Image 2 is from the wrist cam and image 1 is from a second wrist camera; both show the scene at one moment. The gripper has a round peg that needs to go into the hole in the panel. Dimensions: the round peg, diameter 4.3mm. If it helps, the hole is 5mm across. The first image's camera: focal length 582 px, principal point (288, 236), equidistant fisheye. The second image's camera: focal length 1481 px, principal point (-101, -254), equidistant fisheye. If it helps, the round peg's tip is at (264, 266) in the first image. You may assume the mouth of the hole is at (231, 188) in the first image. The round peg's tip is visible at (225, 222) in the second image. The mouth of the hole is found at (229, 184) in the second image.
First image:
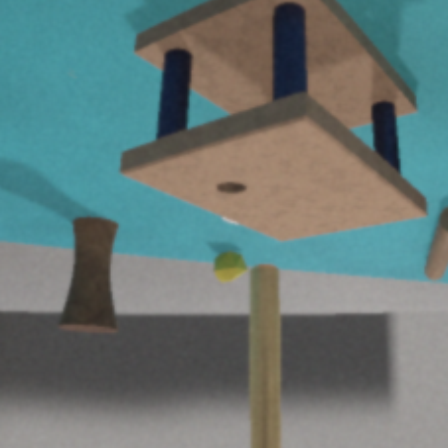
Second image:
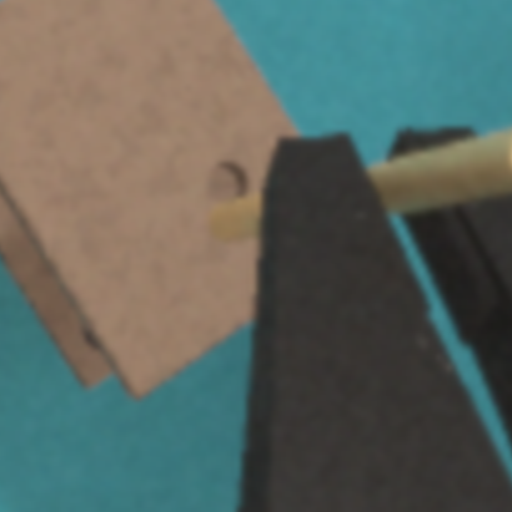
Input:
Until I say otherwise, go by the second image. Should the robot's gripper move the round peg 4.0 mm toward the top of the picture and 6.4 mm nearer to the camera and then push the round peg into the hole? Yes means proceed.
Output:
No. That move goes the wrong way. Shift the round peg 4.0 mm toward the top of the picture and 6.4 mm further from the camera. Then slide it straight in.
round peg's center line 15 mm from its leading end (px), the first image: (265, 368)
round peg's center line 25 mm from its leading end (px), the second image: (317, 203)
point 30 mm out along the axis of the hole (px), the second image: (332, 158)
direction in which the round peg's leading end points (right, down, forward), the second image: [-0.12, 0.36, 0.93]
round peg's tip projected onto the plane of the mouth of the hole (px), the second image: (183, 229)
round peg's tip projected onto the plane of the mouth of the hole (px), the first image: (265, 176)
